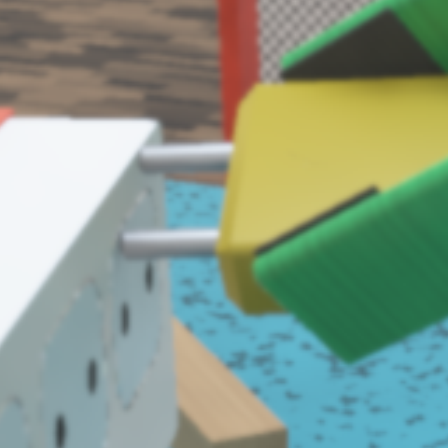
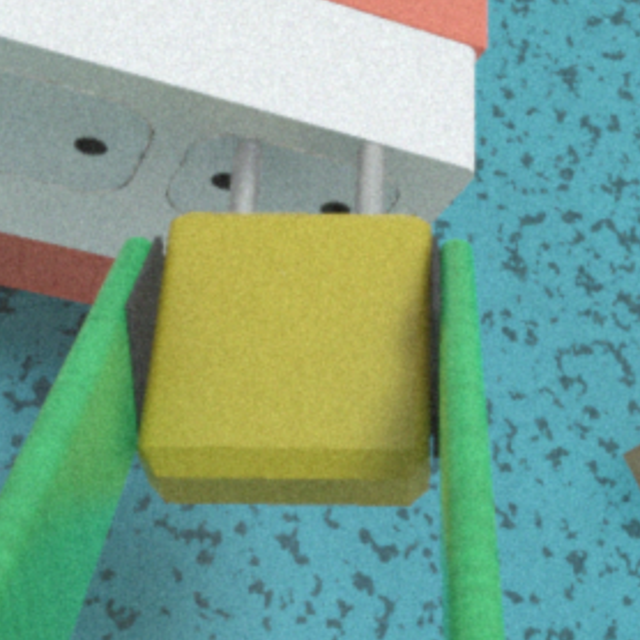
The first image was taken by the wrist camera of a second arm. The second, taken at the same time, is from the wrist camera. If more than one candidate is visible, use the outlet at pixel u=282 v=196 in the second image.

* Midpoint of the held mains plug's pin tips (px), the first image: [132, 202]
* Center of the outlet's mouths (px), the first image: [137, 297]
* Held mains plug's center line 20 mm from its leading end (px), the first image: [262, 197]
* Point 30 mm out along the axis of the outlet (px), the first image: [329, 302]
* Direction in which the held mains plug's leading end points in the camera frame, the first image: [-0.99, 0.01, 0.12]
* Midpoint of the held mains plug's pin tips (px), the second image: [310, 148]
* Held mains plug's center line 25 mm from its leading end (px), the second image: [300, 285]
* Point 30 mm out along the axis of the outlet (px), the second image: [266, 360]
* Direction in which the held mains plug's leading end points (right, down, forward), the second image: [0.01, -0.83, 0.56]
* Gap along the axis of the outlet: 0.4 mm
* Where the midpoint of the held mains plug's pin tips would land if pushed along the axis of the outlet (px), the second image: [310, 146]
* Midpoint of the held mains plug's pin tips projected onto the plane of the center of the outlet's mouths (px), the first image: [129, 202]

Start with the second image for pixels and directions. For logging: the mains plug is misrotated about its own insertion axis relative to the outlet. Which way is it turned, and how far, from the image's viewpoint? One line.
counterclockwise 25 degrees

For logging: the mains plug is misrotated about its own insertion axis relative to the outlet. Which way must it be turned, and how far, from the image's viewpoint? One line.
clockwise 25 degrees

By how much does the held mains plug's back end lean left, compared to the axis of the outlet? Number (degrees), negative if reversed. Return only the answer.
0

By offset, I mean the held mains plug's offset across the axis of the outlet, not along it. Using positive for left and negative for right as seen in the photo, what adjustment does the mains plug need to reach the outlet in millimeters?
+3.8 mm

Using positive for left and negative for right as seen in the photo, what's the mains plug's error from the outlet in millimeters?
-3.8 mm

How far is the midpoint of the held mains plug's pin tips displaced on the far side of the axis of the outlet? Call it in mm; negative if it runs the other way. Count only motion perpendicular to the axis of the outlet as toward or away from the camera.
-15.2

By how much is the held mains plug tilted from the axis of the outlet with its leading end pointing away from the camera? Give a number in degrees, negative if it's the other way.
4

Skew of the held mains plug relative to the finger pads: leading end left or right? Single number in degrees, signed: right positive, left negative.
0

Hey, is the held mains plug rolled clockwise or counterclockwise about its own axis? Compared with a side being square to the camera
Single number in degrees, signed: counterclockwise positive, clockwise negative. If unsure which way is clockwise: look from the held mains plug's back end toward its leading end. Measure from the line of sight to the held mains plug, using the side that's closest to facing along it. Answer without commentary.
6
